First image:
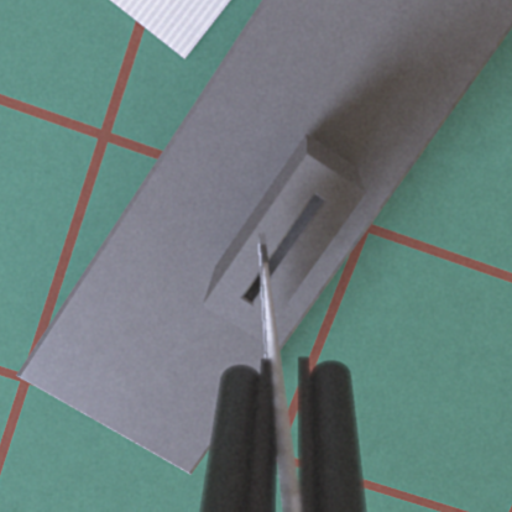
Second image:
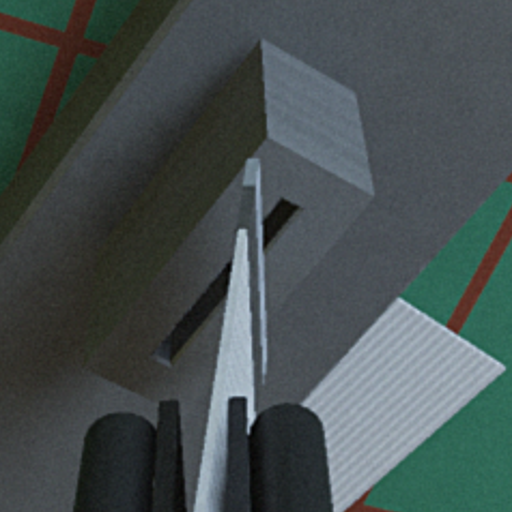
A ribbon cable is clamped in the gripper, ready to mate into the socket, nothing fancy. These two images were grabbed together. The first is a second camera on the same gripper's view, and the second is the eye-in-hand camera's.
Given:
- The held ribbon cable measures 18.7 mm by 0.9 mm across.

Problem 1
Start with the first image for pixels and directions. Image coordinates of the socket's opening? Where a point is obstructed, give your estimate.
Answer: (283, 249)
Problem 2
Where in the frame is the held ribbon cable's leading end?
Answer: (264, 292)
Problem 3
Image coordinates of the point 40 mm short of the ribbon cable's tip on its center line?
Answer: (288, 492)
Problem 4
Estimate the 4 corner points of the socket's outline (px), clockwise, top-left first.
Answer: (315, 194), (324, 200), (252, 303), (242, 297)
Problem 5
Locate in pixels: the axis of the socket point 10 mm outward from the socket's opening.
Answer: (281, 274)
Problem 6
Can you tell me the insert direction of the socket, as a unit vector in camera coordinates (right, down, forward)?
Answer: [-0.04, -0.19, 0.98]
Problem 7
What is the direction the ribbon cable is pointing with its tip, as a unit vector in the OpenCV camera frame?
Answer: [-0.14, -0.26, 0.96]
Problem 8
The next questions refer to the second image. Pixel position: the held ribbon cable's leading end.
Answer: (257, 260)
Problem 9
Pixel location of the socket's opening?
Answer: (224, 285)
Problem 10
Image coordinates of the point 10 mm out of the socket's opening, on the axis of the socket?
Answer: (224, 368)
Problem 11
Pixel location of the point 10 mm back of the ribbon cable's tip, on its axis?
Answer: (247, 339)
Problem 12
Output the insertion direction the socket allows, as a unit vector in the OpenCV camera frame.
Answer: [-0.04, -0.45, 0.89]
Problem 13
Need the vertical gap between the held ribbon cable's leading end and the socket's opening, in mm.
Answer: 3.6 mm
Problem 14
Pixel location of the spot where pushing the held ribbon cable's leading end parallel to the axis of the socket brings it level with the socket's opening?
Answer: (256, 233)
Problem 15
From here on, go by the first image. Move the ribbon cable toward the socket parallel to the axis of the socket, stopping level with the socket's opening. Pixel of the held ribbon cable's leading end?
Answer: (265, 283)
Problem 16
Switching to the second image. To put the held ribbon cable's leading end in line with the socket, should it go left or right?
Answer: left
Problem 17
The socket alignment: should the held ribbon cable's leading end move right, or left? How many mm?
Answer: left, 2.8 mm
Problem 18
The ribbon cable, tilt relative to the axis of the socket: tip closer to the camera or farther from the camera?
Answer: farther
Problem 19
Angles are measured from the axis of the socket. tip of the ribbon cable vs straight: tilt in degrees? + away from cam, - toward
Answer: +4°
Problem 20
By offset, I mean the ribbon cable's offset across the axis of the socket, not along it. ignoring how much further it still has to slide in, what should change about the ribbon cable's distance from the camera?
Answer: make it farther
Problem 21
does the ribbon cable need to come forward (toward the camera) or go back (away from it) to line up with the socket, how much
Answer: back, 5.2 mm
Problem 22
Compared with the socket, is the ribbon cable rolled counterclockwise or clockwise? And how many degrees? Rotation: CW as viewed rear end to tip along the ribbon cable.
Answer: counterclockwise, 36°
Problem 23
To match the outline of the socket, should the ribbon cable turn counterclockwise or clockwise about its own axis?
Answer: clockwise
